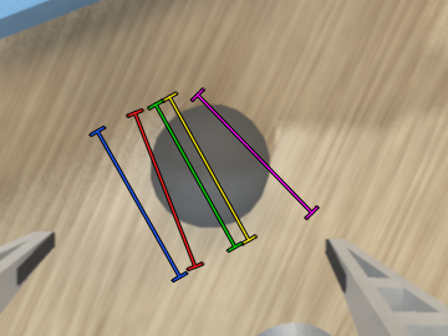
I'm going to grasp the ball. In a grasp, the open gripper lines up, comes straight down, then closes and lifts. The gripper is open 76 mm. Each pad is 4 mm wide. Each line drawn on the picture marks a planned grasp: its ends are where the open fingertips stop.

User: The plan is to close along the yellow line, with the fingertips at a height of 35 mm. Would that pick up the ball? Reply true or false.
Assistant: true
